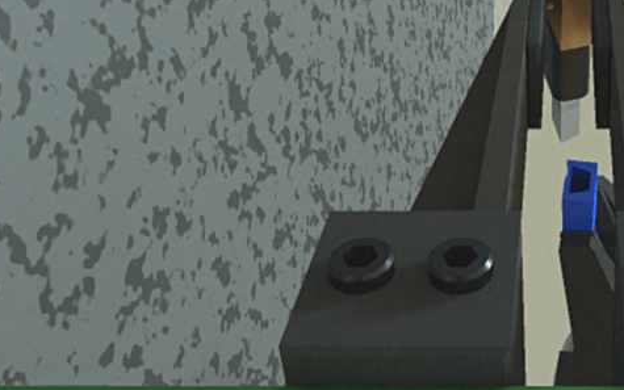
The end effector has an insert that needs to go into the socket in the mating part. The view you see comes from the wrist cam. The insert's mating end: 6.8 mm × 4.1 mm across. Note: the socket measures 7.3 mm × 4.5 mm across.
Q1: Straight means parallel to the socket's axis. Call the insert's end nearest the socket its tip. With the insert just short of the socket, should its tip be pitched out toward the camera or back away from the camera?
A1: Back away from the camera

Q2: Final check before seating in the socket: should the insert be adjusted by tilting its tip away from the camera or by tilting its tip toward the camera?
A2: It should be adjusted by tilting its tip 8° away from the camera.

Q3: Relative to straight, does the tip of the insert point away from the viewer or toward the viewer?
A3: toward

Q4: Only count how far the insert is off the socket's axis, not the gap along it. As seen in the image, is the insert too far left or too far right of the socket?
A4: Too far left

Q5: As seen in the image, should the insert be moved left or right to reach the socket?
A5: Right

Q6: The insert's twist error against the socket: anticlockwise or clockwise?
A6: The twist error is anticlockwise.

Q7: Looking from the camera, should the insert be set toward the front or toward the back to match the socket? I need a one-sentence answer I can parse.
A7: It should be set toward the back.

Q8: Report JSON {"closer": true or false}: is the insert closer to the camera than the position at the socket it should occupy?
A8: {"closer": true}

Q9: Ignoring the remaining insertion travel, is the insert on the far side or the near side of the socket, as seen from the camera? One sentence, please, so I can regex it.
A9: It is on the near side.
